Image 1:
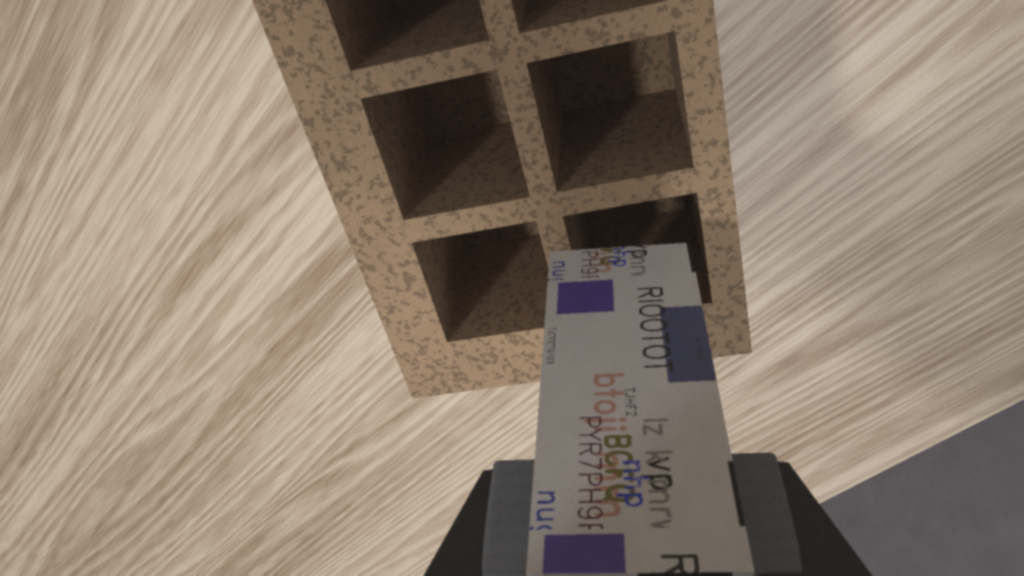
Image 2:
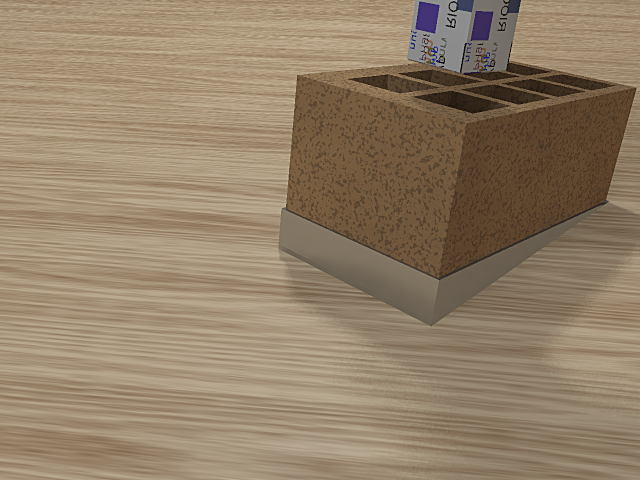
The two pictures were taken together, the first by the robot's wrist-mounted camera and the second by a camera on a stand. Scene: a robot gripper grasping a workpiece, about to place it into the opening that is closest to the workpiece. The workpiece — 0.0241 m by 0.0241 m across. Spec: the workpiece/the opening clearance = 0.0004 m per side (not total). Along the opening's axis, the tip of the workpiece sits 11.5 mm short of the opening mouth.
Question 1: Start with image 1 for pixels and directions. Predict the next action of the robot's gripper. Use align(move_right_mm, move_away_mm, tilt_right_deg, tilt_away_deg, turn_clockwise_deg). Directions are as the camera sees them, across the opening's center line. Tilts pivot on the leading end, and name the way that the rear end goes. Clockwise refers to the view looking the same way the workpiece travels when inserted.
align(3.8, -1.3, 0, 0, -7)
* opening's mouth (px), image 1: (639, 260)
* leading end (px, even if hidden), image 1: (622, 302)
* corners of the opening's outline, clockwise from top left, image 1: (562, 216), (697, 192), (712, 302), (587, 321)
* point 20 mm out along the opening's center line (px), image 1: (645, 322)
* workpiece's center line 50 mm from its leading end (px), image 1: (635, 519)
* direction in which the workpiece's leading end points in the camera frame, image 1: [0.08, -0.55, 0.83]
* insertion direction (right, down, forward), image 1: [0.08, -0.55, 0.83]
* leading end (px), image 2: (456, 65)
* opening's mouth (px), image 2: (461, 101)
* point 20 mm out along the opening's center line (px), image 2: (472, 42)
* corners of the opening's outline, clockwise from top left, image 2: (411, 96), (452, 90), (511, 106), (473, 113)
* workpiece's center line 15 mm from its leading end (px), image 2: (464, 20)
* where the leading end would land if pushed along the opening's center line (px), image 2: (450, 99)
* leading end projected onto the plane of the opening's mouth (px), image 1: (620, 268)
